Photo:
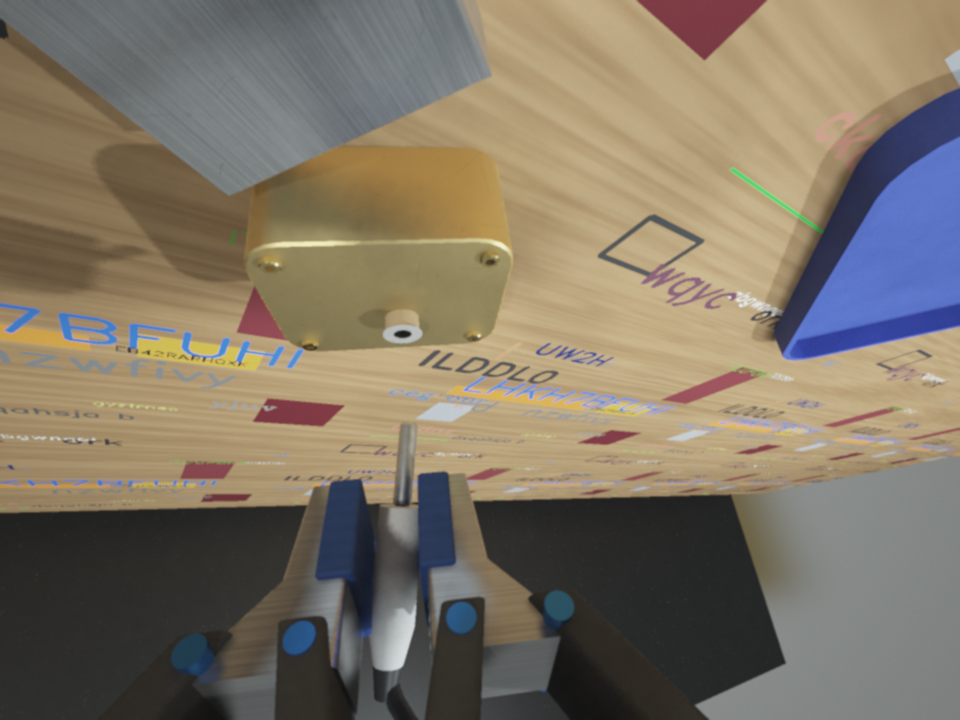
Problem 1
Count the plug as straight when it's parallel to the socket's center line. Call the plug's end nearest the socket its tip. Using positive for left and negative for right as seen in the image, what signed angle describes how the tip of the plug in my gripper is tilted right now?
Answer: -7.9°
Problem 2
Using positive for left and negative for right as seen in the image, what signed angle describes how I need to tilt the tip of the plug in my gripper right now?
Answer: 7.9°
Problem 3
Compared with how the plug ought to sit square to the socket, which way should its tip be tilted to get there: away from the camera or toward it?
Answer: Away from the camera
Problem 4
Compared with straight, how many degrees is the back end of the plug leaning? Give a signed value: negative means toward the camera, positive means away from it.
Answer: +14.0°
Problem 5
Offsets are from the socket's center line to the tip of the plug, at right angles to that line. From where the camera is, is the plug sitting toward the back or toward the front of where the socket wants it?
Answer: back
